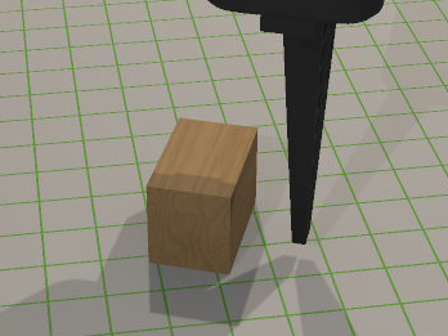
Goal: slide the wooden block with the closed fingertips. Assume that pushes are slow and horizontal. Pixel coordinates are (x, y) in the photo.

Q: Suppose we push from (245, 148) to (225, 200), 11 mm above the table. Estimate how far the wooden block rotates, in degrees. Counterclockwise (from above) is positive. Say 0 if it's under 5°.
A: -12
